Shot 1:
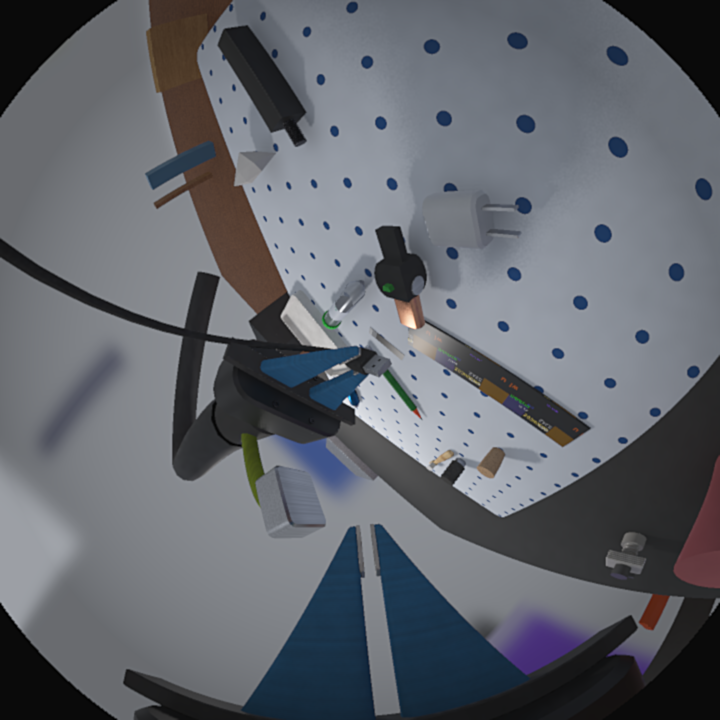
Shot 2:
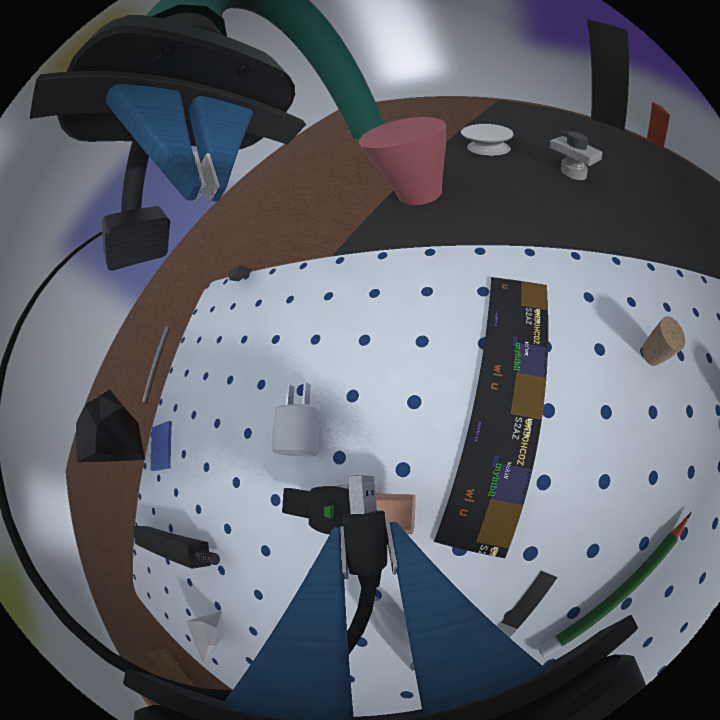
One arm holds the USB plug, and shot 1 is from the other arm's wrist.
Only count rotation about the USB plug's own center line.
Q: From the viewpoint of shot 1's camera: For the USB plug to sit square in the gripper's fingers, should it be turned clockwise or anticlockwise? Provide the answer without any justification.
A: Anticlockwise
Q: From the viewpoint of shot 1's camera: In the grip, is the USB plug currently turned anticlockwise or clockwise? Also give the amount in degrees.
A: Clockwise, 20°
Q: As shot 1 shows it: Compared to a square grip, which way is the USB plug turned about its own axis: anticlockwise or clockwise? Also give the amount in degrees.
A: Clockwise, 20°
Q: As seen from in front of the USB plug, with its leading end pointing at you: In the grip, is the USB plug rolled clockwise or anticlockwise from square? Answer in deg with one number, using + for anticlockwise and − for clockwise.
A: -20
